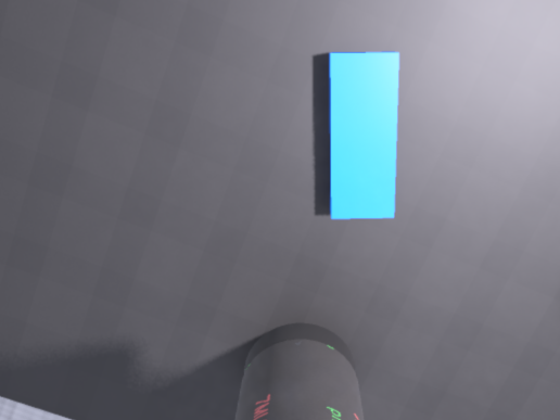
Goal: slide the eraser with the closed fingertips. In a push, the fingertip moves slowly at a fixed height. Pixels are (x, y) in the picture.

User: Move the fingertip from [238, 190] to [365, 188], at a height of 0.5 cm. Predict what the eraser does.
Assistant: It slides, and turns counterclockwise by about 30° (seen from above).
